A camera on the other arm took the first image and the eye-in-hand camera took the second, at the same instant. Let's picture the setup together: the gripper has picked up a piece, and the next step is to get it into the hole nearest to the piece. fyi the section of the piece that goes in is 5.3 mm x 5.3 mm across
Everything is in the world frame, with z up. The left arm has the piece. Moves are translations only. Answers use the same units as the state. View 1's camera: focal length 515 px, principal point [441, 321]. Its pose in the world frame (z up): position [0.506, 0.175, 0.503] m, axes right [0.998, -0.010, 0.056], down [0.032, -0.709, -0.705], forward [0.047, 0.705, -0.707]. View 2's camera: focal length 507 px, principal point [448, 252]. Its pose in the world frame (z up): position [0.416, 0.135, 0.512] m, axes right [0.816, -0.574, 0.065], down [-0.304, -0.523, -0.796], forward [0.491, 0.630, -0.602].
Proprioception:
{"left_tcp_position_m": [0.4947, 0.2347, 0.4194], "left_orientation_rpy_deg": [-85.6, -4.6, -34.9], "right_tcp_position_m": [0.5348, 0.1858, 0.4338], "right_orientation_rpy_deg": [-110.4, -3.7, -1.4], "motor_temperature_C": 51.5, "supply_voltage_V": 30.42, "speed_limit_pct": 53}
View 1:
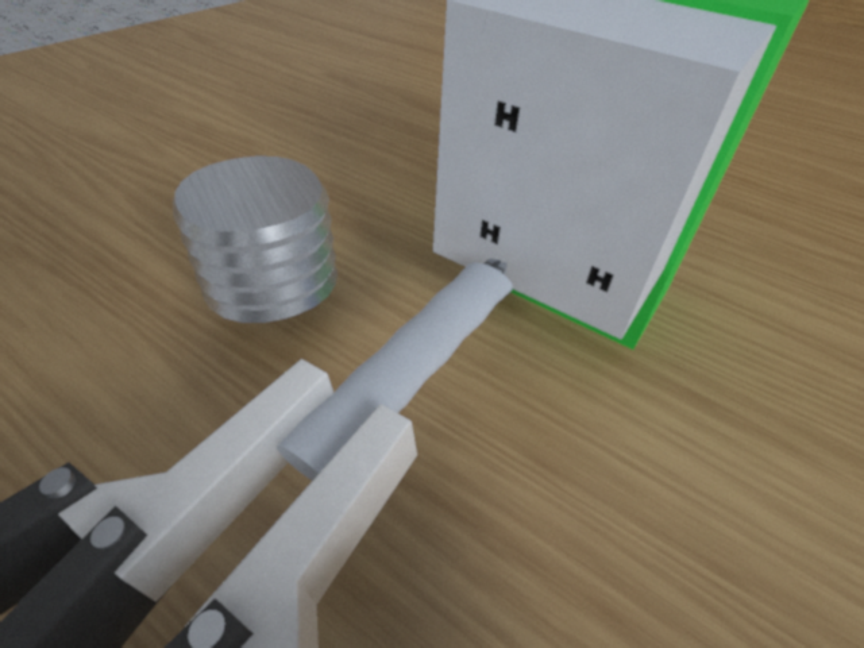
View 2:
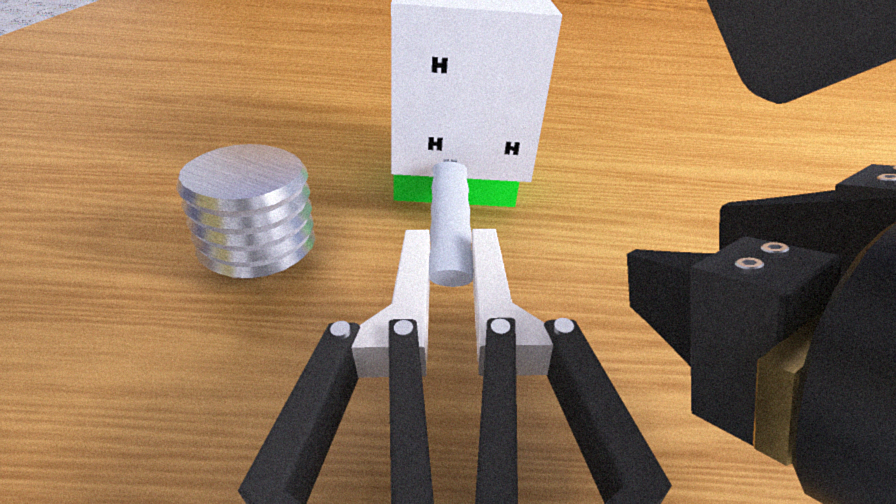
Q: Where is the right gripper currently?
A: [0.5348, 0.1858, 0.4338]

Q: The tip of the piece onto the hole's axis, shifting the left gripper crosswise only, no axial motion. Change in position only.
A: [-0.0050, 0.0035, 0.0061]
